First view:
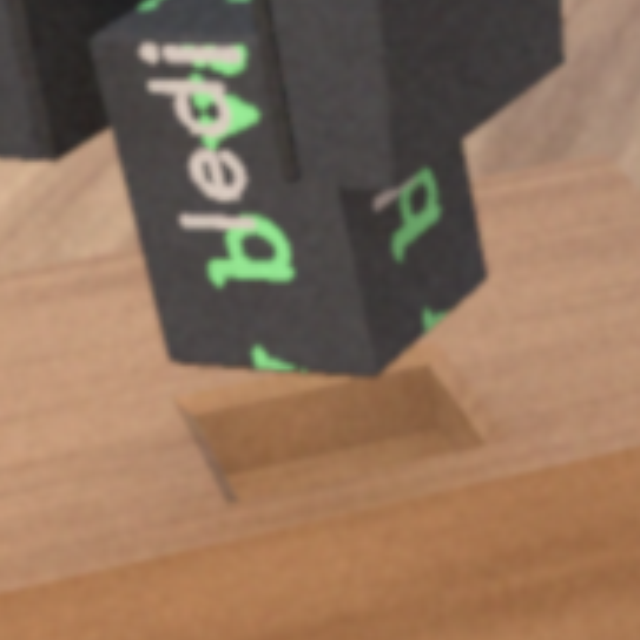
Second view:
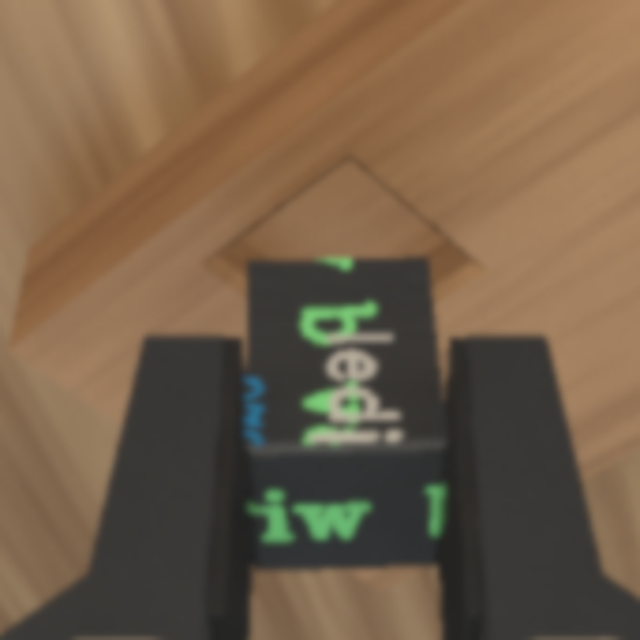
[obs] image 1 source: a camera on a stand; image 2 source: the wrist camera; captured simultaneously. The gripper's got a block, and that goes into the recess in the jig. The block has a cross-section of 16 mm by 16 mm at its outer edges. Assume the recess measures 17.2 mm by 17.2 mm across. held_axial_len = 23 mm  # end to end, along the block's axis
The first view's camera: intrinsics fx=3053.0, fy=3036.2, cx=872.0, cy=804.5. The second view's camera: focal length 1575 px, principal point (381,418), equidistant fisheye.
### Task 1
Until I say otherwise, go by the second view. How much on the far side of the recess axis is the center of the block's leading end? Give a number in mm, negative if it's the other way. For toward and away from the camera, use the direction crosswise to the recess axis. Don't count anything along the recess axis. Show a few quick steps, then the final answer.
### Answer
The second view: leading end at (338,320), recess at (344,266)
The first view: leading end at (332,325), recess at (337,418)
Let g be the gap along the axis, d the offset away from the second view's camera, and s the offset to the right in the second view
s ≈ -0.6 mm
In the second view it looks 5.0 mm out along the axis: 0.67 g + 0.74 d = 5.0
In the first view it looks 6.2 mm out along the axis: 0.92 g + 0.33 d + 0.22 s = 6.2
Solving: g = 6.6 mm, d = 0.8 mm
So: 0.8
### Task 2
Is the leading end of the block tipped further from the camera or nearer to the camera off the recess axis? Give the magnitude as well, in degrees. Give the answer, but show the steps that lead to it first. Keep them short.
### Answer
If it were straight, the block would be seen about 44° from end-on
It's seen about 43° from end-on
Its tail end leans 44 - 43 = 1° nearer to the camera, so its leading end points further from the camera
So: further, 1°
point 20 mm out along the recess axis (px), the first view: (287,141)
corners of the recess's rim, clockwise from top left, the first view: (190,400), (426,349), (490,437), (240,494)
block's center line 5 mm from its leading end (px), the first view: (317,257)
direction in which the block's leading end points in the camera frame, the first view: [0.10, 0.84, 0.53]
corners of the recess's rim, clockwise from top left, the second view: (216,264), (349,166), (471,270), (339,356)
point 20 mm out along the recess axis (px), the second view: (345,423)
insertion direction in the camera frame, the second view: [-0.02, -0.74, 0.67]
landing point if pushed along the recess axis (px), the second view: (338,271)
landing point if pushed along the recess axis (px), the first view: (348,416)
